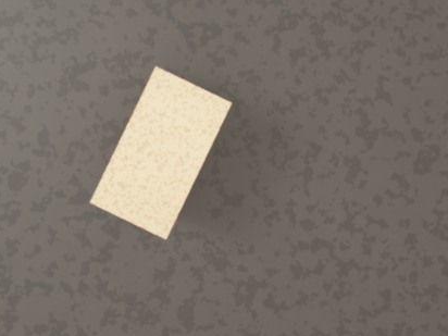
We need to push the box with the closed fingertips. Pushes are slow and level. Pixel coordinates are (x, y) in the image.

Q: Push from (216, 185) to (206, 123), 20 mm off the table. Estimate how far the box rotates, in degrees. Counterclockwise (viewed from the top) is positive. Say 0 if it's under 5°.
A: 20
